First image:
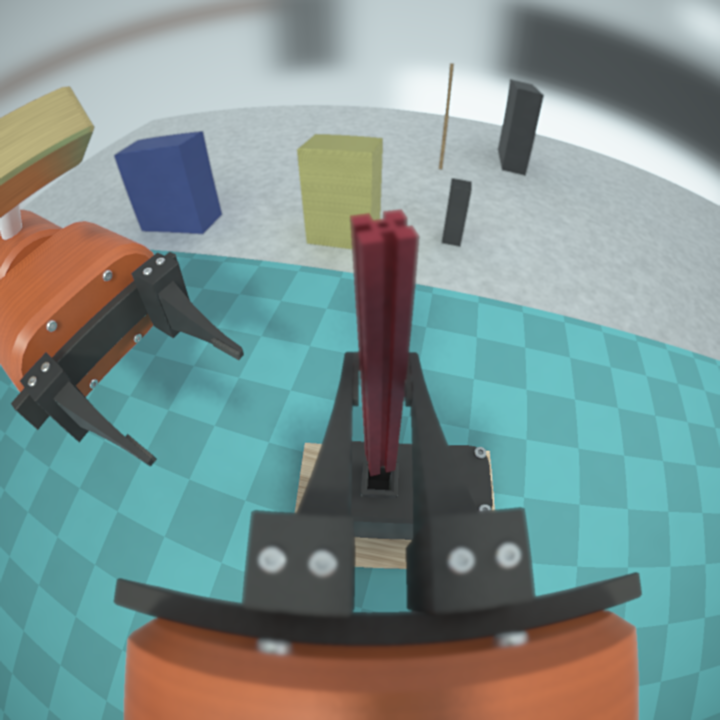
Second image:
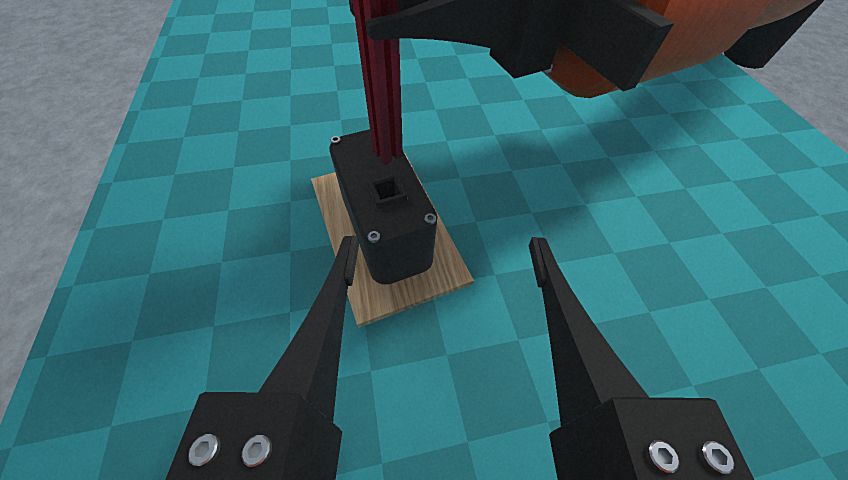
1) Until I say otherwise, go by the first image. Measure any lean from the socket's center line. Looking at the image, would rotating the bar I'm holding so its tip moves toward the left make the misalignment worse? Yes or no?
No
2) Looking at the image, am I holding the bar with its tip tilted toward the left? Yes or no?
No
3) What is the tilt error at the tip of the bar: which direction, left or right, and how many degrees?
Right, 2.2°
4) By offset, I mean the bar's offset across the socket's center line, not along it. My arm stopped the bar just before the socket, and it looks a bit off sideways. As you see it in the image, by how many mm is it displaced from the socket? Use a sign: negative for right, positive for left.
+0.9 mm
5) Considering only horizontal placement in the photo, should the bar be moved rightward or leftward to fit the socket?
It should be moved rightward.
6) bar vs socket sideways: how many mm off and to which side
0.9 mm, left
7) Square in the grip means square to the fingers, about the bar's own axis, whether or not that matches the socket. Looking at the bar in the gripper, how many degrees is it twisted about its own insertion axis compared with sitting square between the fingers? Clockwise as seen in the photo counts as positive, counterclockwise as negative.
-13.2°
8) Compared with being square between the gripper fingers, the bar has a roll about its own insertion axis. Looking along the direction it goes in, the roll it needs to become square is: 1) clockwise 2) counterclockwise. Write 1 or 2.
1
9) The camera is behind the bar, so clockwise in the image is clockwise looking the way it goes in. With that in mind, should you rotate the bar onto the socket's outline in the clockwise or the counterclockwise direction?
Rotate it in the clockwise direction.
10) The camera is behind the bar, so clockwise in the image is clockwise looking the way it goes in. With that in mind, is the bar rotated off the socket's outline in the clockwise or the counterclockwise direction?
It's rotated off in the counterclockwise direction.
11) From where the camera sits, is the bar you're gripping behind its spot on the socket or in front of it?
In front
